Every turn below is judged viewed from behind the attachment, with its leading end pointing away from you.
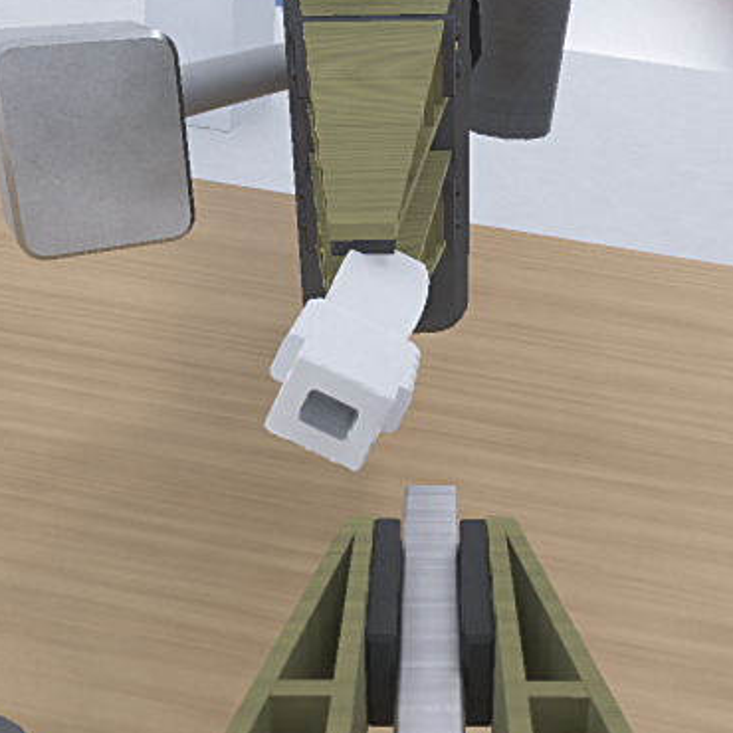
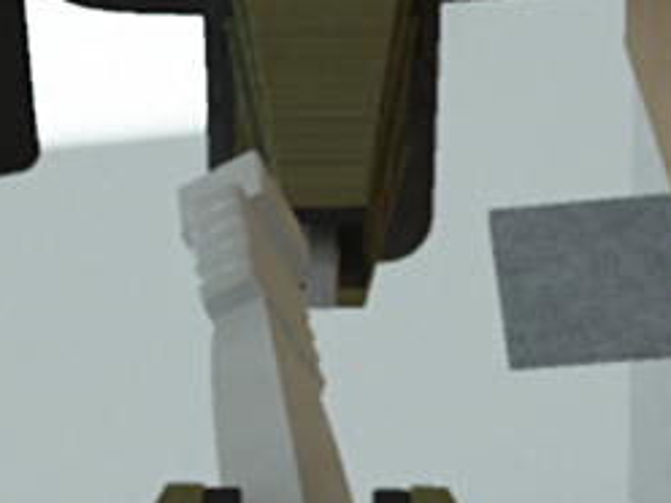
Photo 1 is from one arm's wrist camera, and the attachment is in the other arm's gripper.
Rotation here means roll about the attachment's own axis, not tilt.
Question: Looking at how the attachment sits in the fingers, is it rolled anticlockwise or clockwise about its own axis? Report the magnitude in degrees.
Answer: anticlockwise, 27 degrees

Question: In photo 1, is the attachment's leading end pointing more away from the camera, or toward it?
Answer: toward
